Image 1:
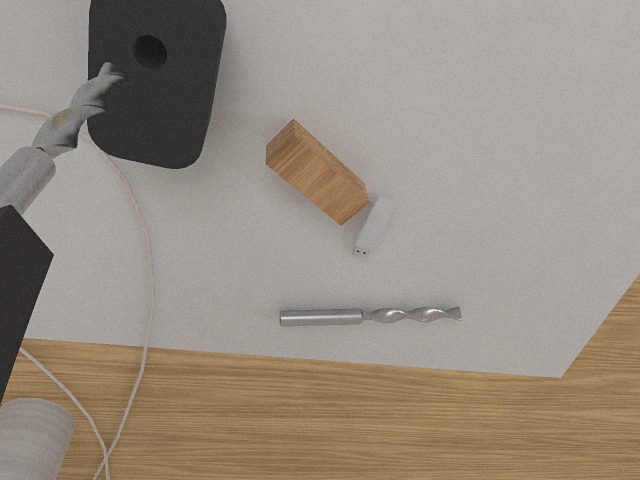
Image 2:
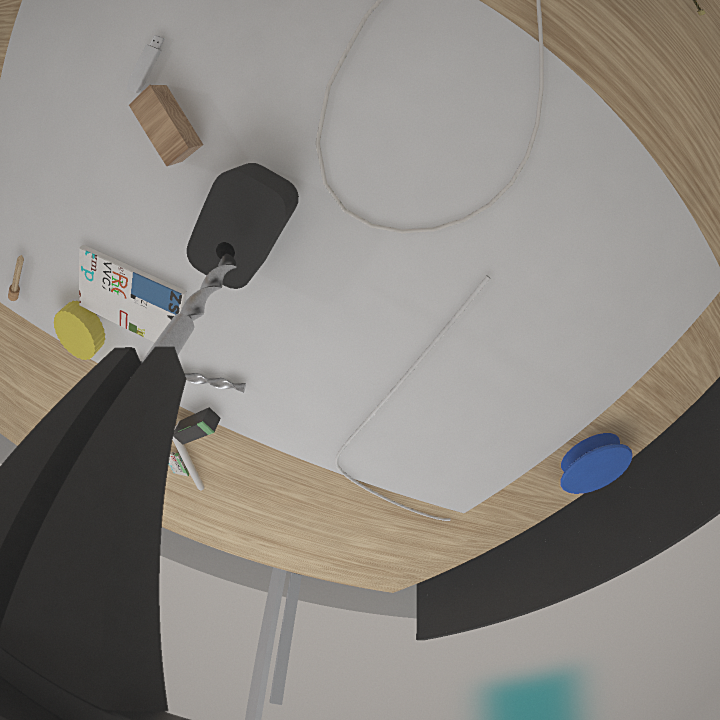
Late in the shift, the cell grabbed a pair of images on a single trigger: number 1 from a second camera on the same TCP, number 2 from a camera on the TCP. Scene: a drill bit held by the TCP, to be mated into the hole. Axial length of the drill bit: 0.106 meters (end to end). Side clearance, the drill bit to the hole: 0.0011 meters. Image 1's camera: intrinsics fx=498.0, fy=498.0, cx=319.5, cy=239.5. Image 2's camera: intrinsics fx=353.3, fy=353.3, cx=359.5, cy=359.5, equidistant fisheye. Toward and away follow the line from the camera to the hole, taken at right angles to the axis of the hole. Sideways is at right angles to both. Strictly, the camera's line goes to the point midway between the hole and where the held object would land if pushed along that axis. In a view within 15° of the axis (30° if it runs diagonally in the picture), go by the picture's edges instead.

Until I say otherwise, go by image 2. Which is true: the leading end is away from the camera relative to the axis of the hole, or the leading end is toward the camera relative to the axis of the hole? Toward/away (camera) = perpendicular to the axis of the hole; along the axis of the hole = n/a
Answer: Toward
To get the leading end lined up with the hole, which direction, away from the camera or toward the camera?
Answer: Away
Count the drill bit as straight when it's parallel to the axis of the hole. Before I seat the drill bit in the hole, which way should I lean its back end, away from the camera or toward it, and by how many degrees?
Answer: Away from the camera, by 3.1 degrees.
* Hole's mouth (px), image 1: (150, 52)
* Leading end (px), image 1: (117, 72)
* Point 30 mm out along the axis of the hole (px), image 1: (129, 83)
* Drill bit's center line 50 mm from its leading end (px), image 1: (51, 145)
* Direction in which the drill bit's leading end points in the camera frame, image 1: [0.00, -0.62, 0.79]
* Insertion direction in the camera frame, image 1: [-0.07, -0.60, 0.79]
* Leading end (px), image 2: (230, 260)
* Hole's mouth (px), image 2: (225, 251)
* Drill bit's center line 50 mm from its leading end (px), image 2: (192, 311)
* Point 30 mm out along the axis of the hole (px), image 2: (201, 275)
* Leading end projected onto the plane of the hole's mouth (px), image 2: (239, 251)
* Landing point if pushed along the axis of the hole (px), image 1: (126, 60)
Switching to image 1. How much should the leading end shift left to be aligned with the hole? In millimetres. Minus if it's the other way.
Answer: -8.3
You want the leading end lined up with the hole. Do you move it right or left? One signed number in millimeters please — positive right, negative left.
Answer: 8.3
